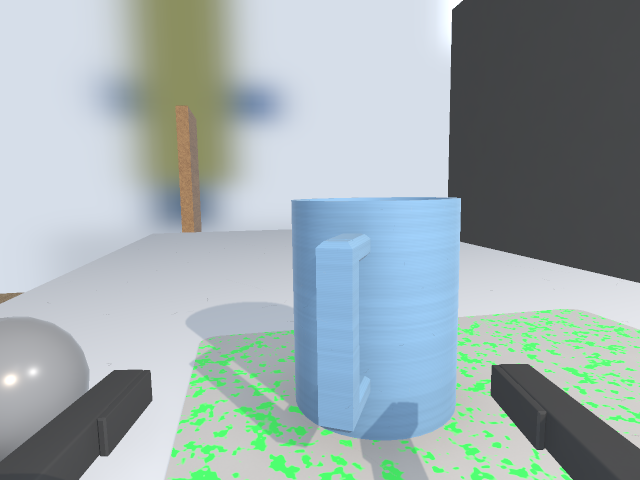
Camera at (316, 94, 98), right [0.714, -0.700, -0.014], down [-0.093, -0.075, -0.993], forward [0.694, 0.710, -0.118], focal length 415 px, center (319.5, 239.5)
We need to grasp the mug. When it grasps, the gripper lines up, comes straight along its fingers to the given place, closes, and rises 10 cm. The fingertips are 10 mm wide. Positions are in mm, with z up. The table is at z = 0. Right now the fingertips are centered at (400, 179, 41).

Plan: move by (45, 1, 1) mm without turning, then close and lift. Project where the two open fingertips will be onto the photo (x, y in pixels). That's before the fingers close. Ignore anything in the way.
(269, 341) and (538, 337)

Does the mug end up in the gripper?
Yes

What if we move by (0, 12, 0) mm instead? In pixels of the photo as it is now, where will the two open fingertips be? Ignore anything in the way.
(136, 372) and (453, 368)

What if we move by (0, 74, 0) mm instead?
(80, 329) and (319, 325)

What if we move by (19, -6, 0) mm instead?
(216, 371) and (532, 366)

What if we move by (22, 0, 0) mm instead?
(217, 363) and (518, 358)

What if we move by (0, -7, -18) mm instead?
(166, 452) and (513, 446)
